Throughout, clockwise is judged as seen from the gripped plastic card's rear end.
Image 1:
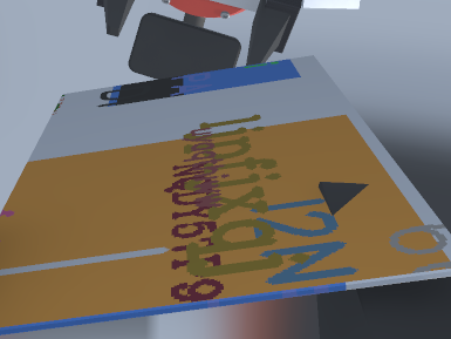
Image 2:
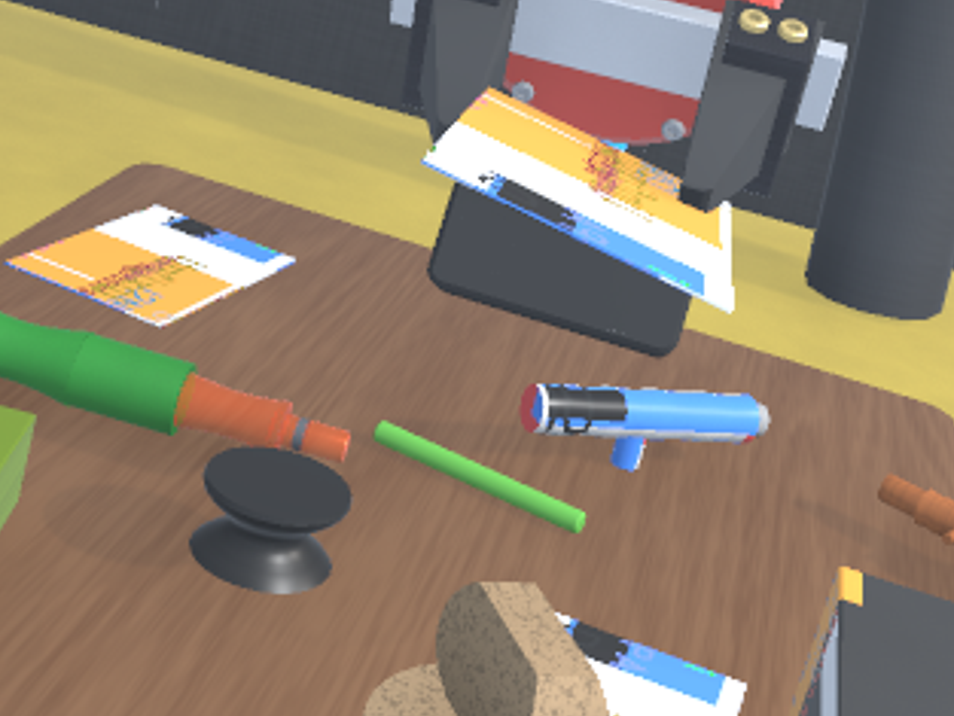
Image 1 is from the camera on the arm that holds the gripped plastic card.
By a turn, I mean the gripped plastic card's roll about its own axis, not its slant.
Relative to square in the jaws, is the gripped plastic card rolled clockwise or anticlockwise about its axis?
Anticlockwise
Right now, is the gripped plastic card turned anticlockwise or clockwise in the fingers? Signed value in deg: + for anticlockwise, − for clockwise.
12
